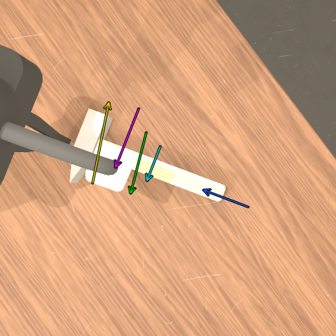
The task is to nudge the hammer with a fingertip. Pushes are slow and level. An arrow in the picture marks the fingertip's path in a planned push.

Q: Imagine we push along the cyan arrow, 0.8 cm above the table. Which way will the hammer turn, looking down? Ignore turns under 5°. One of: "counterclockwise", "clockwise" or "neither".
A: clockwise
